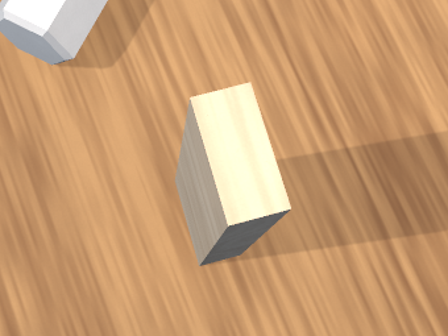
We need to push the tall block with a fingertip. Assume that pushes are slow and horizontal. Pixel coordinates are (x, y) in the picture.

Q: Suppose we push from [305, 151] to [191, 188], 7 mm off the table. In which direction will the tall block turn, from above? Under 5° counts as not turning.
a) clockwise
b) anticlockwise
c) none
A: b
